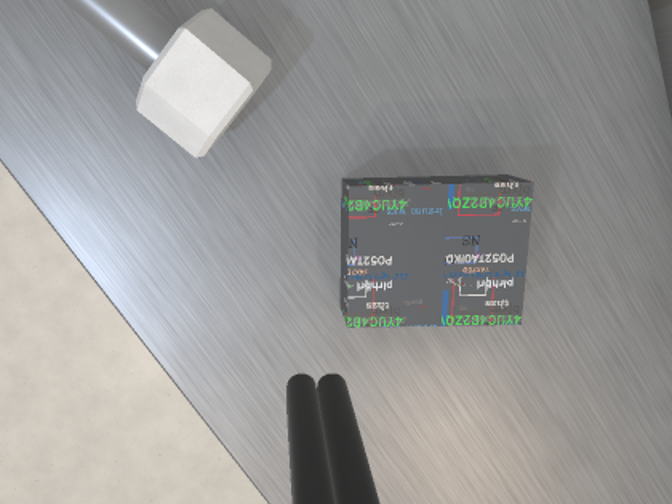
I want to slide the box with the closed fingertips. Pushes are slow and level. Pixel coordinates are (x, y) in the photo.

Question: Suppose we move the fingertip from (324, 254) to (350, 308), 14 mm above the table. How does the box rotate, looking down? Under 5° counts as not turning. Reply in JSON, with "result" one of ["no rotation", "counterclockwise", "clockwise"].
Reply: {"result": "counterclockwise"}

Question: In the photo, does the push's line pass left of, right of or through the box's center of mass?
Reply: Left of it

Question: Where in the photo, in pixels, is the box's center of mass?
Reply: (429, 249)

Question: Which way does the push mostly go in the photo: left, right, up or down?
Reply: down
